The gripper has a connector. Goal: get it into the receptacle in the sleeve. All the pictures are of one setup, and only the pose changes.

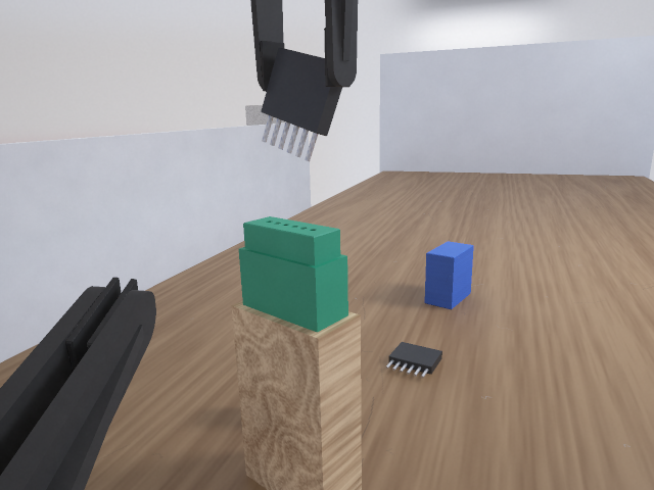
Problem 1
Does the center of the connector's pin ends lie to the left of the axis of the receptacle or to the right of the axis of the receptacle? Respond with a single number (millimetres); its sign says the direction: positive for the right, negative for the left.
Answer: -1
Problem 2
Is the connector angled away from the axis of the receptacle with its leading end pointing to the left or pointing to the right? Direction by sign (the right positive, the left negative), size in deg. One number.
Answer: -19
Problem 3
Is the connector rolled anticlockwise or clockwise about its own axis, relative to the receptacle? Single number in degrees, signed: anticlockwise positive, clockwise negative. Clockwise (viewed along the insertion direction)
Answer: -2
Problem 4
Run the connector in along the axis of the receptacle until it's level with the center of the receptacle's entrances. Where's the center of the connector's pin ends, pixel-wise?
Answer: (288, 229)

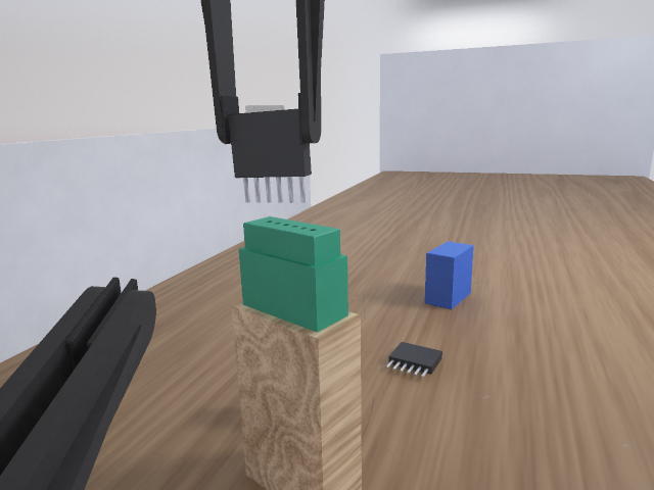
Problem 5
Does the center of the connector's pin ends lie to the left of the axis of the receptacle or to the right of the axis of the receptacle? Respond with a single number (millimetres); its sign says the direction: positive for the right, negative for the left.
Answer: -6
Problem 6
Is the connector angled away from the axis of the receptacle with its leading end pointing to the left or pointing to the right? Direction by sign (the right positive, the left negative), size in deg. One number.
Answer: 2
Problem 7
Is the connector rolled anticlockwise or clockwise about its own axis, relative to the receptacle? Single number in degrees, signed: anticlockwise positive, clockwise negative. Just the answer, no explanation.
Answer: 19
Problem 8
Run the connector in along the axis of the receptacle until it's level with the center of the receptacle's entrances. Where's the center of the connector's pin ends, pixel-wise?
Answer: (276, 227)

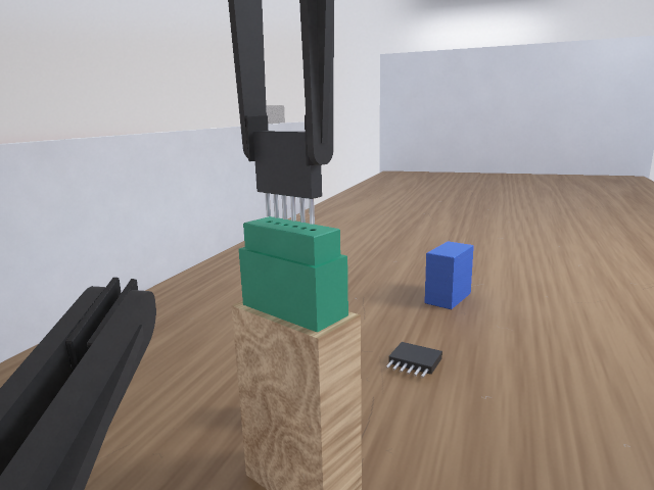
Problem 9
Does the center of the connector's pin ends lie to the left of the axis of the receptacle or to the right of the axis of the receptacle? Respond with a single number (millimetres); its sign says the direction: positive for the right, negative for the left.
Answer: 0
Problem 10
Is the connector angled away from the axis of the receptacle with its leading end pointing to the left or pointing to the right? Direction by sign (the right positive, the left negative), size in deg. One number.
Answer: 0
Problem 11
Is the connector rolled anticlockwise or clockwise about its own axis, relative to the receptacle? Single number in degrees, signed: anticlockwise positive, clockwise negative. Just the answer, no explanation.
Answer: 0
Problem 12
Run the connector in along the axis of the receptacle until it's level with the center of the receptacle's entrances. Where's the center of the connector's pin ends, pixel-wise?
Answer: (289, 225)

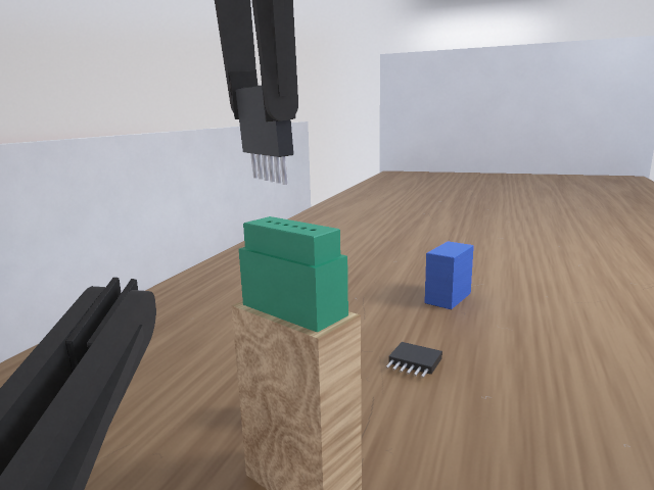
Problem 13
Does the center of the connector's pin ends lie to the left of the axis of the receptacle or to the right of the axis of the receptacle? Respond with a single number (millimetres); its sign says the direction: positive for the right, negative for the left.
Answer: -7
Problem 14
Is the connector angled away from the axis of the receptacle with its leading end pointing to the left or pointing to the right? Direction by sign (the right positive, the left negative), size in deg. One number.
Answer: 2
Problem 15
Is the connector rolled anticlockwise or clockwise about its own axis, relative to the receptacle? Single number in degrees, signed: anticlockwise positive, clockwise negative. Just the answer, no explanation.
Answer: -16
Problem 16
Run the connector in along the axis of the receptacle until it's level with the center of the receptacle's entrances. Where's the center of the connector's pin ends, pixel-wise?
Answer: (272, 228)
